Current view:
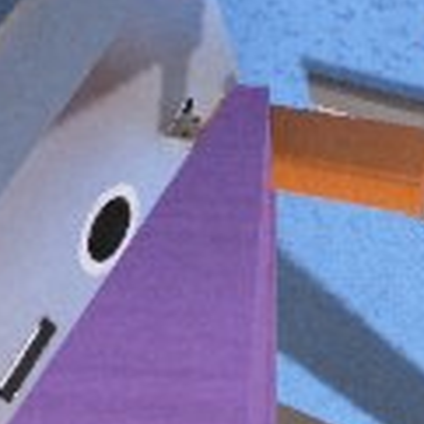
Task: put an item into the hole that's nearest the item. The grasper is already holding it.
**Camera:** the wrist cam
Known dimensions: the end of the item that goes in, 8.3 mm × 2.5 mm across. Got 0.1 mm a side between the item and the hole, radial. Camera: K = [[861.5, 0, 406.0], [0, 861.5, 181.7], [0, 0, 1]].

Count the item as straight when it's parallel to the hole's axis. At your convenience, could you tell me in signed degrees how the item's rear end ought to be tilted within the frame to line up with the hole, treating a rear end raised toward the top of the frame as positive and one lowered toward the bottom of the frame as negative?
-8°

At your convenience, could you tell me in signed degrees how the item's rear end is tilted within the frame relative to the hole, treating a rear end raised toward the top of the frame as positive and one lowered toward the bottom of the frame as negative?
+8°

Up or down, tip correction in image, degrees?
Up 8°

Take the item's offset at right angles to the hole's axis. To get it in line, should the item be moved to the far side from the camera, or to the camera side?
To the far side from the camera, 2.0 mm.

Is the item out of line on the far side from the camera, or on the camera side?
On the camera side, 2.0 mm.

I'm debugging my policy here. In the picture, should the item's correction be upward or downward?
Upward

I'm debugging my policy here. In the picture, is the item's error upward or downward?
Downward
